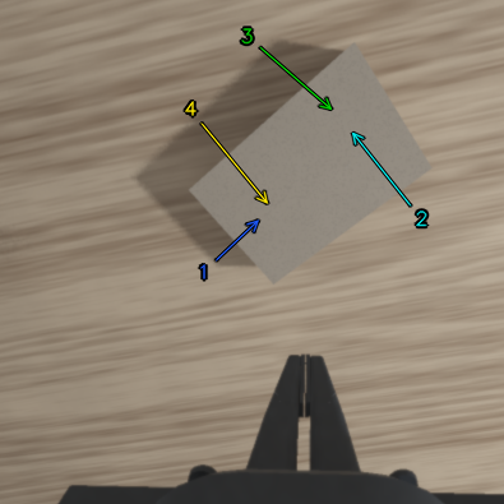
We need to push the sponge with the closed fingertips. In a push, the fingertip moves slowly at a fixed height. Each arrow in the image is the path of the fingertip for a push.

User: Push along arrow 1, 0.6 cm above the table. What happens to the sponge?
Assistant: It slides along with almost no turn.
